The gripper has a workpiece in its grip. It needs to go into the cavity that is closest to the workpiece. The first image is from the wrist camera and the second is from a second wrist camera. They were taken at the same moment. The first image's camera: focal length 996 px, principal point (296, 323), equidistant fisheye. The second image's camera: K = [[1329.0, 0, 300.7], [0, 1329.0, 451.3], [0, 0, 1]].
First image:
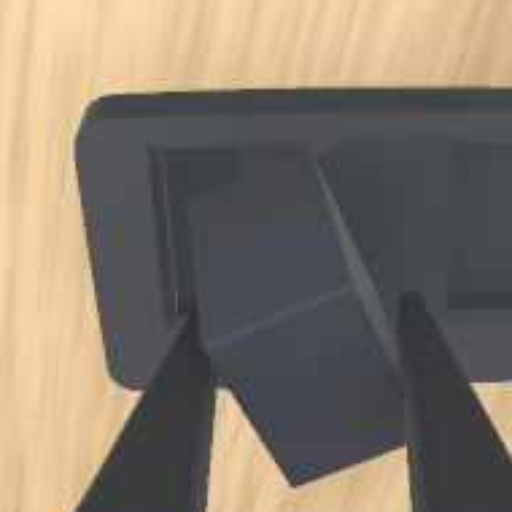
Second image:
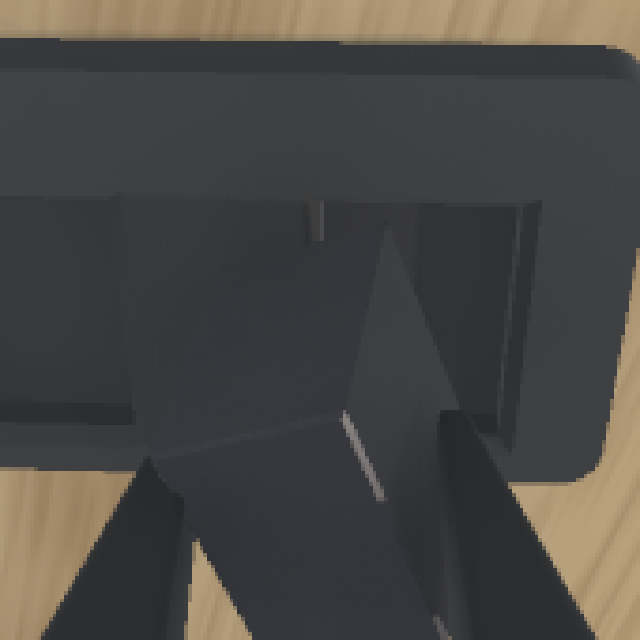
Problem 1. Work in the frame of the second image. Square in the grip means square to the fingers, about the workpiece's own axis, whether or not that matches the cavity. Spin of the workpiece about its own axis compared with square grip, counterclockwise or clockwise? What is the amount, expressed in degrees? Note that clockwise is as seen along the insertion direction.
Counterclockwise, 22°
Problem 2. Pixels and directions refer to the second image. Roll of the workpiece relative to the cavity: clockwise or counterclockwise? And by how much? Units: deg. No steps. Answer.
Counterclockwise, 22°
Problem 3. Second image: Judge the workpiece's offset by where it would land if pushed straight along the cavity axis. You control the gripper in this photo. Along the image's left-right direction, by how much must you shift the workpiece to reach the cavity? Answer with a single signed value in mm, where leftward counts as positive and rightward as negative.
-9 mm
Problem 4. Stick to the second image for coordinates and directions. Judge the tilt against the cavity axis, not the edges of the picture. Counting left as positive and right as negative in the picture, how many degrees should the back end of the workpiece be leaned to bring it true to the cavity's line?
-6°
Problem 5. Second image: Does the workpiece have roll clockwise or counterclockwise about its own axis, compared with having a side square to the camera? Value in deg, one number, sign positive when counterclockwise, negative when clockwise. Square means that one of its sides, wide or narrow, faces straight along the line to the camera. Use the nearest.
31
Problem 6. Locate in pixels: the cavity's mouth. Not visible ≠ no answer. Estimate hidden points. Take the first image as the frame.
(238, 241)
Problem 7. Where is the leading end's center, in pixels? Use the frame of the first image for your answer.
(286, 247)
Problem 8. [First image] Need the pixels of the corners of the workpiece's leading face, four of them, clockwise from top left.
(192, 201), (308, 151), (371, 290), (266, 332)
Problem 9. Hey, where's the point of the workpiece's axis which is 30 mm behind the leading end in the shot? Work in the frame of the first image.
(310, 355)
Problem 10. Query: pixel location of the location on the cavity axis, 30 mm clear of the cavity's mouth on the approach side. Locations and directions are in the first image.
(235, 347)
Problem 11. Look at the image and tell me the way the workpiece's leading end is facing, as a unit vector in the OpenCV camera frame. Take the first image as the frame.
[-0.14, -0.62, 0.78]
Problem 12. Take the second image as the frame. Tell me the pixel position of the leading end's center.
(349, 350)
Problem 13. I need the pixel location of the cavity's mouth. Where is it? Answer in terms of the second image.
(414, 333)
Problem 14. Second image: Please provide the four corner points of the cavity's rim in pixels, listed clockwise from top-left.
(318, 209), (524, 213), (499, 444), (318, 439)
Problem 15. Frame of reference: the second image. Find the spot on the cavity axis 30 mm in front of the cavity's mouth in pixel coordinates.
(418, 476)
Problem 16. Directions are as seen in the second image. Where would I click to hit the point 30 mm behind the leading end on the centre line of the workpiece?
(316, 495)
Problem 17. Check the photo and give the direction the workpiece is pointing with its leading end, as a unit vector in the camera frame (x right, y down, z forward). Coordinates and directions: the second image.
[0.16, -0.62, 0.77]
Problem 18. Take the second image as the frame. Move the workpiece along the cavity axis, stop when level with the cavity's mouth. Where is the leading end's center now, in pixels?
(350, 336)
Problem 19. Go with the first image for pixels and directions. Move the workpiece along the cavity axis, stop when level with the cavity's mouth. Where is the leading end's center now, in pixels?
(285, 237)
